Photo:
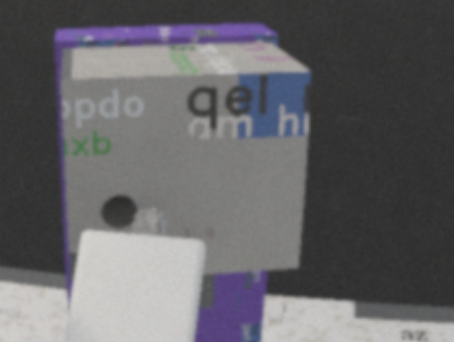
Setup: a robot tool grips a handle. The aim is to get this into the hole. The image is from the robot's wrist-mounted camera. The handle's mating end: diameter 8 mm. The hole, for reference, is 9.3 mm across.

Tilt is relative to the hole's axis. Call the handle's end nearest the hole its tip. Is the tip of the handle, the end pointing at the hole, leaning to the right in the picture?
Yes
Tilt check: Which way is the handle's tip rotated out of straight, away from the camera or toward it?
The tip is rotated 13.7° toward the camera.
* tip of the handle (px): (150, 220)
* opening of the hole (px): (119, 212)
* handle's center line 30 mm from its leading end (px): (137, 308)
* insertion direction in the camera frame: [-0.01, -0.28, 0.96]
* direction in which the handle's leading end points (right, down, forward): [0.16, -0.53, 0.83]
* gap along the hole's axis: 5 mm
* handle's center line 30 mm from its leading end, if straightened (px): (163, 277)
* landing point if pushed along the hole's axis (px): (148, 212)
